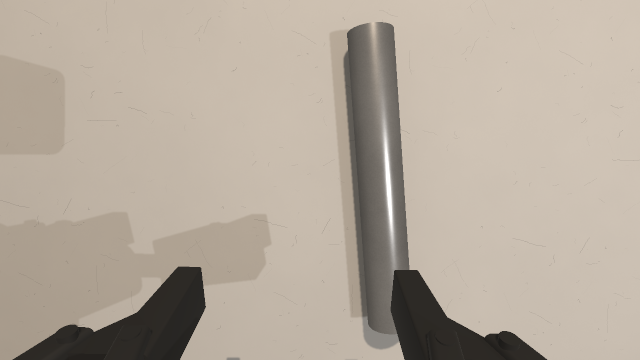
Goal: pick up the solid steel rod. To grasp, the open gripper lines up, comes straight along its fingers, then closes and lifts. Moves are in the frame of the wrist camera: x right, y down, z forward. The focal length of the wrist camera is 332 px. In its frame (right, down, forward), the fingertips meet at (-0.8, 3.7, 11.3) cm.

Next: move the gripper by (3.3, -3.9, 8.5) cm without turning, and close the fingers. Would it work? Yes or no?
Yes

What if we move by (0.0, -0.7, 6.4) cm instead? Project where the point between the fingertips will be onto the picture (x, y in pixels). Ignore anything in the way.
(305, 237)
